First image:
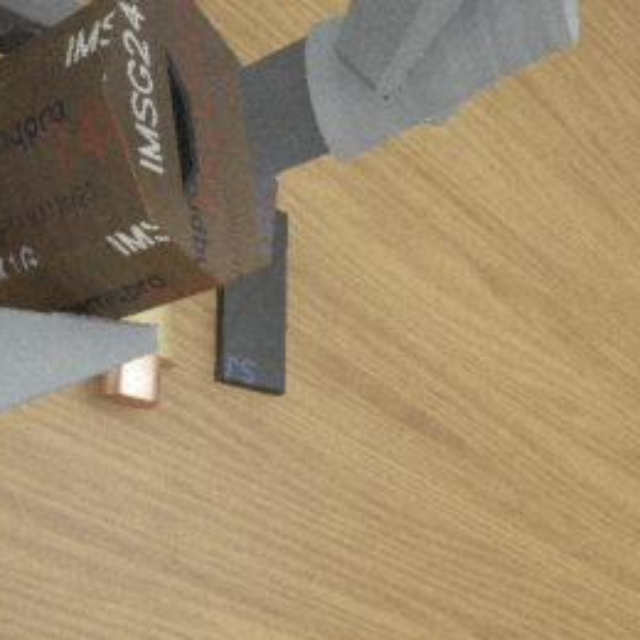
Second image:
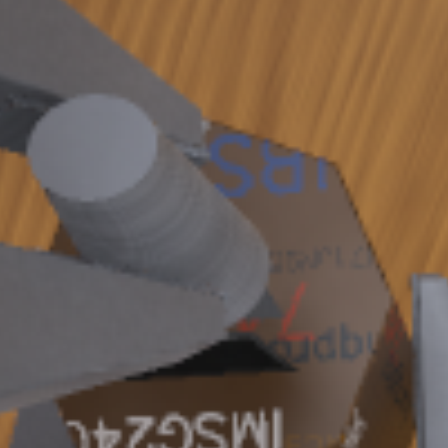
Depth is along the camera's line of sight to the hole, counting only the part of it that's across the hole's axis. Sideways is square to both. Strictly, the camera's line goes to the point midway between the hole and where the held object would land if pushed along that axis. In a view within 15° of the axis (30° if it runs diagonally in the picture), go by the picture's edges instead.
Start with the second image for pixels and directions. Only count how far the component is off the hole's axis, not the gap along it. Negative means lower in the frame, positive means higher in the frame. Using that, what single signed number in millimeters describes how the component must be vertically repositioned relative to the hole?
-1.5 mm
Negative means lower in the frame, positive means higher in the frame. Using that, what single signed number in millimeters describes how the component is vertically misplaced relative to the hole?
+1.5 mm
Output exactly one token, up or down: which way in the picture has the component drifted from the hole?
up
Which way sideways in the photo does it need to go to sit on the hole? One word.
left
